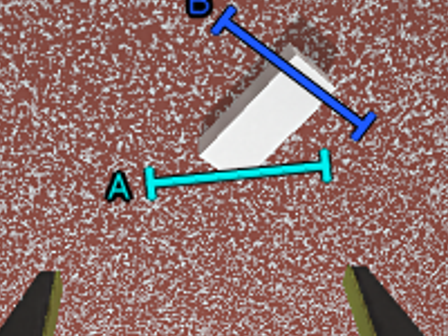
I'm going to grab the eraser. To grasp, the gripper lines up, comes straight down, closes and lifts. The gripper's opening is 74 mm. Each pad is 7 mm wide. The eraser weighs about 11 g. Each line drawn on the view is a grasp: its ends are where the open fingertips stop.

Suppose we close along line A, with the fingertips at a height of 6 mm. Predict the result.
It slips out as the fingers close.
